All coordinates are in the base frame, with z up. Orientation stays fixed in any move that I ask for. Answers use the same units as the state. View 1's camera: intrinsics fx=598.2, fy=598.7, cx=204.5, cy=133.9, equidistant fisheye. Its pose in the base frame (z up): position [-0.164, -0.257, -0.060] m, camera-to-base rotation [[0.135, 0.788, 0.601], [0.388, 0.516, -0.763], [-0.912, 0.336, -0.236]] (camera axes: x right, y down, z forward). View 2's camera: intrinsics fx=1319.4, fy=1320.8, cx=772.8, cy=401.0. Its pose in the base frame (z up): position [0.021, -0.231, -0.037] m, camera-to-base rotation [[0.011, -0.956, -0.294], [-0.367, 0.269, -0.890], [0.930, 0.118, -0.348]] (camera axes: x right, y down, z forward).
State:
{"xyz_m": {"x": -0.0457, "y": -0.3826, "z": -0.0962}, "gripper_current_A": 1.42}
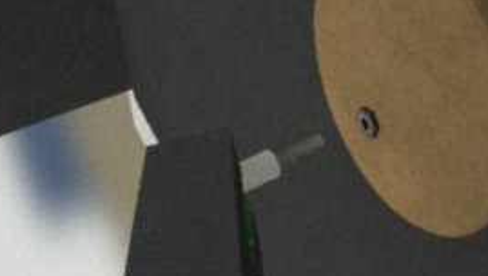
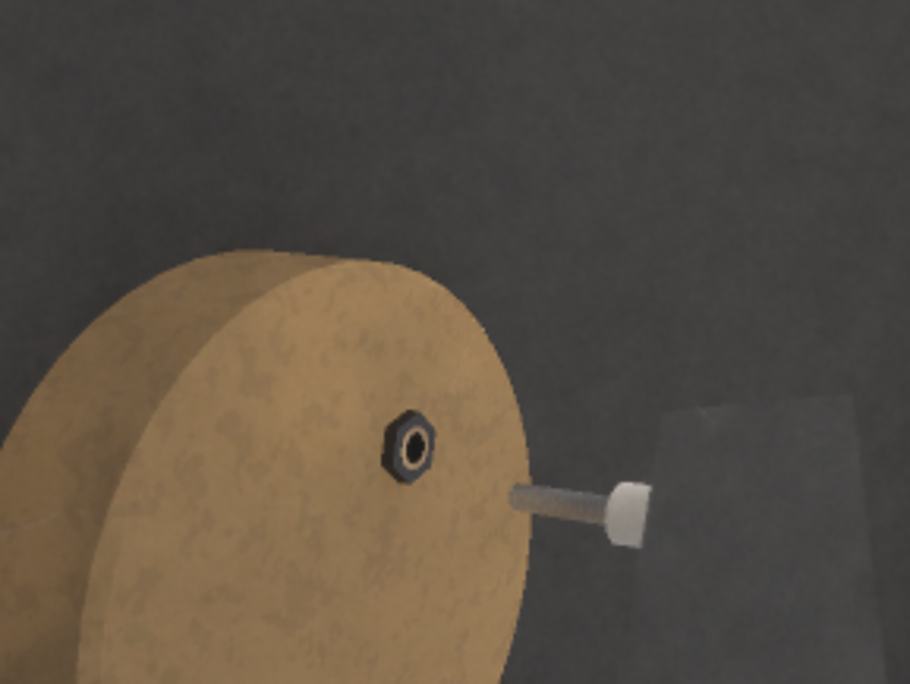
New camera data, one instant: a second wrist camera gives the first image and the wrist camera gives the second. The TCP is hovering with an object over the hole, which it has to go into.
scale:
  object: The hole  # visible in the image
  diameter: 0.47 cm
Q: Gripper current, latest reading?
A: 1.42 A

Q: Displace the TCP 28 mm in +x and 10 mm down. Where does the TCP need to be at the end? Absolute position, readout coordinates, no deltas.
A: {"x": -0.0177, "y": -0.3826, "z": -0.1062}

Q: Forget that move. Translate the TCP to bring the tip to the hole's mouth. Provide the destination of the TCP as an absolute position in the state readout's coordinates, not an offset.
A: {"x": -0.0419, "y": -0.3856, "z": -0.1150}
